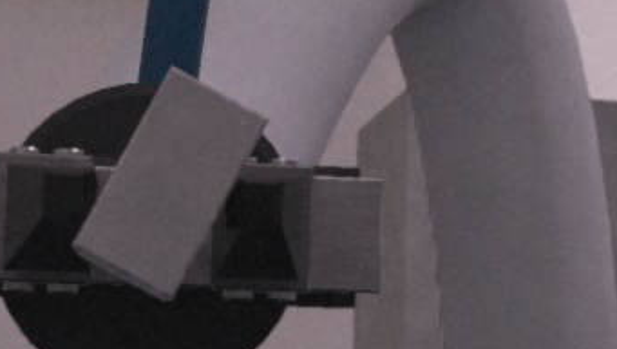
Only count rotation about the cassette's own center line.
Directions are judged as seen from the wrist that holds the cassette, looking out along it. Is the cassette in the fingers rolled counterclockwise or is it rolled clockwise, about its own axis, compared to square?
counterclockwise
